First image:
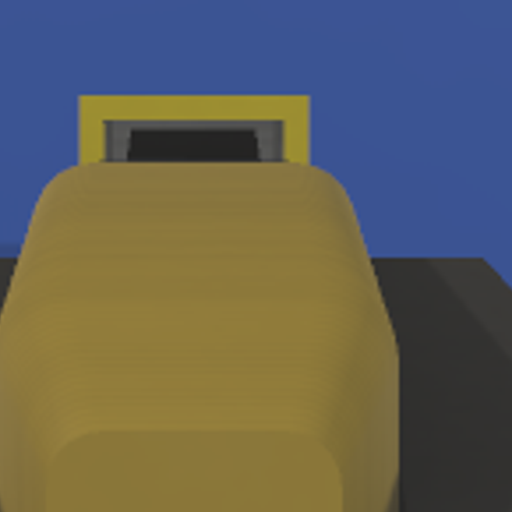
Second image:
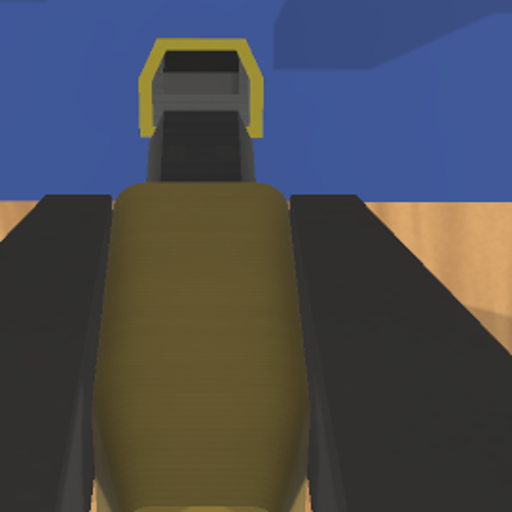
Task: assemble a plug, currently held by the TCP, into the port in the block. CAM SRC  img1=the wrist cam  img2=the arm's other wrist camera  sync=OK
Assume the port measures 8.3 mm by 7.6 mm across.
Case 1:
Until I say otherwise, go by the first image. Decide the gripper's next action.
It's lined up and straight, so guide it straight in.
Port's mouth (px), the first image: (193, 201)
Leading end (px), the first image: (194, 246)
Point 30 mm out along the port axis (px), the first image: (196, 407)
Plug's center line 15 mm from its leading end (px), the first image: (194, 352)
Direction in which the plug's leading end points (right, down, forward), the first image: [0.00, -0.03, 1.00]
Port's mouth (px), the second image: (201, 88)
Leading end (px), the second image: (201, 148)
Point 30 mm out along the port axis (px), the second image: (199, 354)
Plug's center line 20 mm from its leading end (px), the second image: (201, 337)
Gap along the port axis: 0.0086 m
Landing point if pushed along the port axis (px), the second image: (201, 88)
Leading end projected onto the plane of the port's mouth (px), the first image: (193, 201)

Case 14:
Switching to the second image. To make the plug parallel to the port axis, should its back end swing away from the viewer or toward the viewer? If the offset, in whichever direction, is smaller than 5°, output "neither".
neither

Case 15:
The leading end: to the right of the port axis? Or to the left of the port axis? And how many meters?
0.0000 m
